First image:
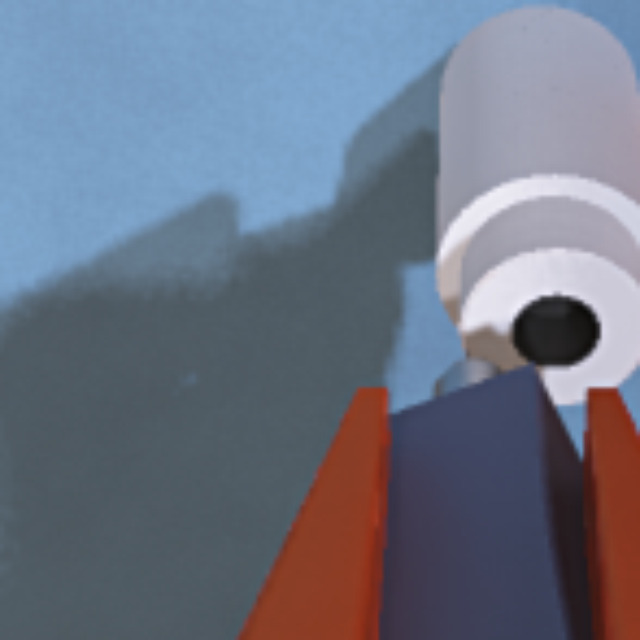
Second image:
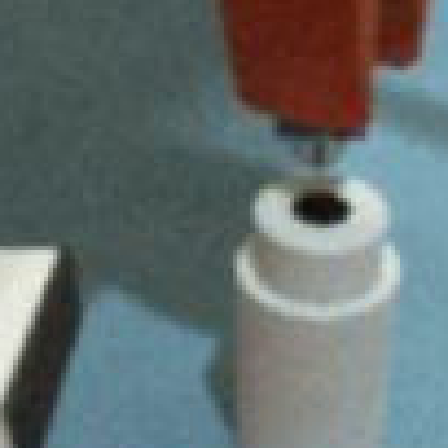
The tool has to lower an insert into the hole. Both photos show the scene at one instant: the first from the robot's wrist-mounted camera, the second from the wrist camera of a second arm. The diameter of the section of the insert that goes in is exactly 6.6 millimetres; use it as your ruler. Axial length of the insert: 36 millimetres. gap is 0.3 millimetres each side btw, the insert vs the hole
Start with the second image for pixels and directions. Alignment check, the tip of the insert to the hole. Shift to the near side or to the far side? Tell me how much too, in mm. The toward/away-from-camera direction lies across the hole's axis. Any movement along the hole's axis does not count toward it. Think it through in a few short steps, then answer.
The second image: tip at [318, 157], hole at [321, 208]
The first image: tip at [472, 382], hole at [555, 332]
Let g be the gap along the axis, d the offset away from the second image's camera, and s the offset to the right in the second image
s ≈ -0.6 mm
In the second image it looks 6.2 mm out along the axis: 0.81 g + 0.58 d = 6.2
In the first image it looks -7.0 mm across the axis (right is positive): -0.96 d - 0.29 s = -7.0
Solving: g = 2.3 mm, d = 7.5 mm
Answer: near side, 7.5 mm
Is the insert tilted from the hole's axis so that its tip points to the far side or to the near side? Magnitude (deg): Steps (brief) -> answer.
Tip at [318, 157]
10 mm back along its center line: [321, 86]
If it were straight, that would be at [323, 84]
The difference has a component of 1.6 px to the near side
At about 4.25 px/mm, that's 1.6 / 4.25 = 0.4 mm
Its rear end leans asin(0.4 / 10) = 2° that way, so its tip points to the far side
Answer: far side, 2°
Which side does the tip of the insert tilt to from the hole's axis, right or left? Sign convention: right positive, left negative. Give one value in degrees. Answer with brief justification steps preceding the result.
Tip at [318, 157]
10 mm back along its center line: [321, 86]
If it were straight, that would be at [323, 84]
The difference has a component of 1.2 px left
At about 8.67 px/mm, that's 1.2 / 8.67 = 0.1 mm
Its rear end leans asin(0.1 / 10) = 1° that way, so its tip points right
Answer: 1
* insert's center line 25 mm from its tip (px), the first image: [489, 608]
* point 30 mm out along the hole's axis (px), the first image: [575, 601]
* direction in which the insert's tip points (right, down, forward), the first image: [-0.05, -0.45, 0.89]
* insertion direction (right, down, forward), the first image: [-0.01, -0.45, 0.89]
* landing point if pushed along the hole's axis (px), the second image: [318, 172]
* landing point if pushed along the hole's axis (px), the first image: [472, 365]
